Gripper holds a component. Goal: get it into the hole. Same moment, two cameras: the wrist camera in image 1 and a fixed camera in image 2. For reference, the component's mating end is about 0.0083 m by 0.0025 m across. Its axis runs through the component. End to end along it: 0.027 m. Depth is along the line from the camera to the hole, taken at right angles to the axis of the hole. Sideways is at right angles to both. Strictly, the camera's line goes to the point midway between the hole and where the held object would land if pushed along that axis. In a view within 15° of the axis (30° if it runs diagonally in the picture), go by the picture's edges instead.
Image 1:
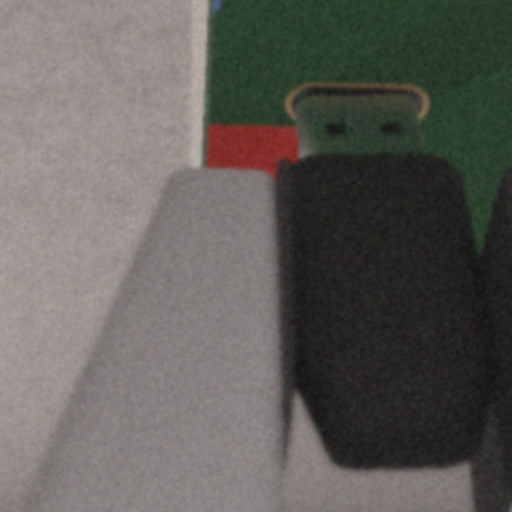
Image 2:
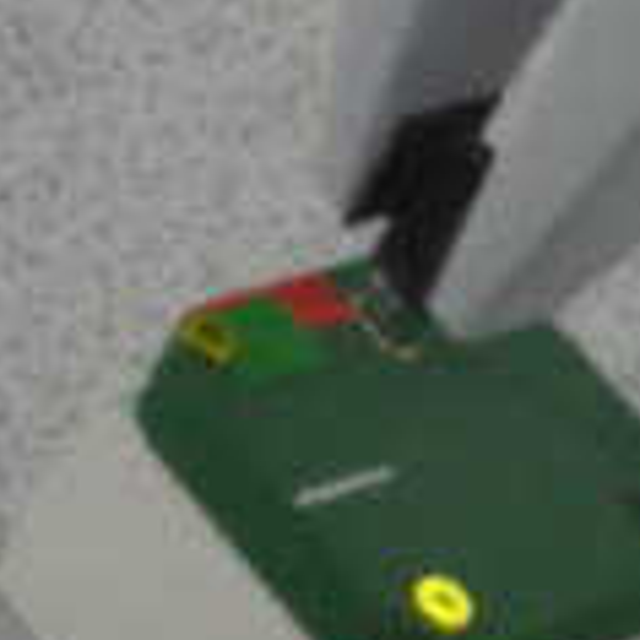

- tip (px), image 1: (355,106)
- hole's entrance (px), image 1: (357,104)
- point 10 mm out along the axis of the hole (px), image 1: (367,215)
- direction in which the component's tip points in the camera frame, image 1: [-0.05, -0.81, 0.58]
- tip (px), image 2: (383,323)
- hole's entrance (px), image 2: (382,326)
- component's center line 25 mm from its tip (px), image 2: (480,178)
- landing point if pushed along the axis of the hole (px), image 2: (382,325)
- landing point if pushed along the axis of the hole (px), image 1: (355,103)

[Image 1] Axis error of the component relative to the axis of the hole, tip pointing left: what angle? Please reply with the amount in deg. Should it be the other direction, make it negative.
2

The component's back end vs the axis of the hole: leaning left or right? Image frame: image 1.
right

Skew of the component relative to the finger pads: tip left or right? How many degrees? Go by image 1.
left, 4°

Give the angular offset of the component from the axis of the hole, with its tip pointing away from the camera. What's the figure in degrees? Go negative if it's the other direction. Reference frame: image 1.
-1

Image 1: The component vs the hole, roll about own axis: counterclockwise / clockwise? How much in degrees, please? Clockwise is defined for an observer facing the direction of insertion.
0°

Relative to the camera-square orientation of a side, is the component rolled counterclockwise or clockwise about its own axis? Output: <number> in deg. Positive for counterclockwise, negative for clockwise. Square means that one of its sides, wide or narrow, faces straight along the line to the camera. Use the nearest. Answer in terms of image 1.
-12

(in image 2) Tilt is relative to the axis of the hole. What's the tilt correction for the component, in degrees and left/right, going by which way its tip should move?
2° right

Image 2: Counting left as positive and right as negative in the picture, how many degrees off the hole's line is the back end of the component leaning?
-2°
